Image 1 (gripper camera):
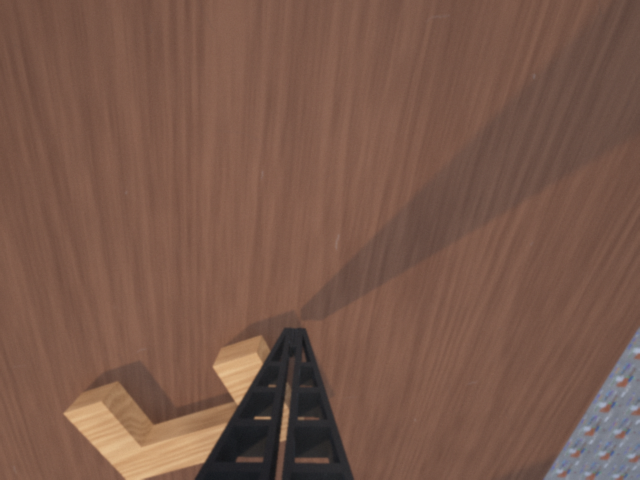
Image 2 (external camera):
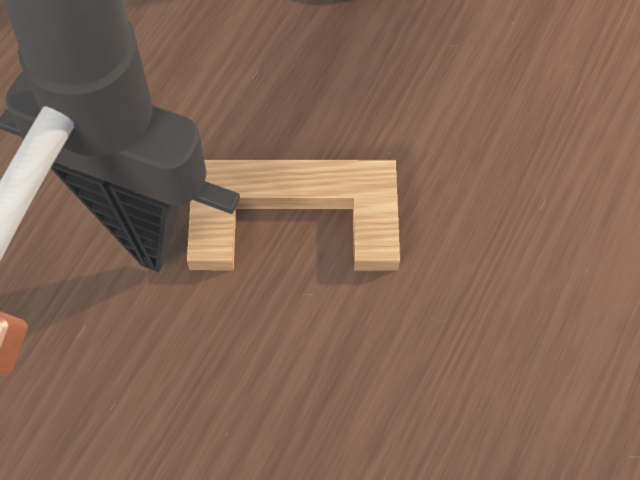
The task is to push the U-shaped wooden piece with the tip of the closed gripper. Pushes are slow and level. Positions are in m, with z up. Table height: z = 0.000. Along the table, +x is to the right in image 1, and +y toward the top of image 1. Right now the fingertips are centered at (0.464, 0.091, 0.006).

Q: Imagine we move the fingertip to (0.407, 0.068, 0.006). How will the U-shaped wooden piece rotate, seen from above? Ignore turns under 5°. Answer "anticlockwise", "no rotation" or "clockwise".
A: anticlockwise

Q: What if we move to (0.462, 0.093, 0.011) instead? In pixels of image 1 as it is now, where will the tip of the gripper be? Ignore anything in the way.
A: (289, 335)

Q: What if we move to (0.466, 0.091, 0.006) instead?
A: (298, 333)
